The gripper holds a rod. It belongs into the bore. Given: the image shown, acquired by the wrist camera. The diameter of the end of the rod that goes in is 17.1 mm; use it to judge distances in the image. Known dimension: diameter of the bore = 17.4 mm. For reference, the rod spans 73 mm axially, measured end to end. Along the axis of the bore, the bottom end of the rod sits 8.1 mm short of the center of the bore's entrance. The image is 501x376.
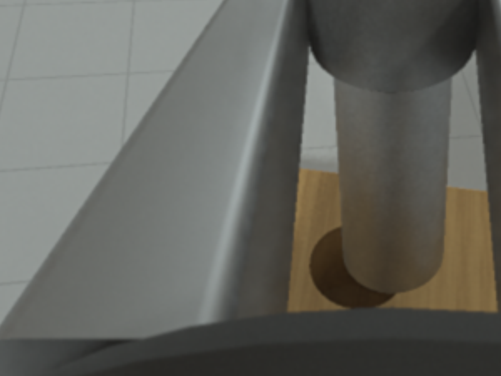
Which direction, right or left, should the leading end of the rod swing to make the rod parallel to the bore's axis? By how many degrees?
6 degrees left
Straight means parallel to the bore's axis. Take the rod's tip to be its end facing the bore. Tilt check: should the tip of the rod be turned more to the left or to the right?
left
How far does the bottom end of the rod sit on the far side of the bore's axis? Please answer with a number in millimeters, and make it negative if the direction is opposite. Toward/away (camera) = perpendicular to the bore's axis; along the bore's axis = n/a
-2.3
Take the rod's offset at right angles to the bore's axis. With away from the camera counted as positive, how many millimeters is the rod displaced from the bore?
-2.3 mm
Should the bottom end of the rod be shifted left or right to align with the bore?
Left
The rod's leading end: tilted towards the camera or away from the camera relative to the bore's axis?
Towards
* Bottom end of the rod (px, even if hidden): [393, 254]
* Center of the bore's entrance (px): [358, 264]
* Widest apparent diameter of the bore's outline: 97 px
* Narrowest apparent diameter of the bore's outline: 85 px
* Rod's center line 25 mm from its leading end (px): [392, 148]
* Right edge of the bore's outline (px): [406, 272]
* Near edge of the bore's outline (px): [350, 308]
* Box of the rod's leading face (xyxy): [349, 220, 436, 291]
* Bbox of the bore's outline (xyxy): [309, 223, 406, 309]
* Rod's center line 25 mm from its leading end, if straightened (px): [409, 159]
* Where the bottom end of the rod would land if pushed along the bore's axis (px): [388, 281]
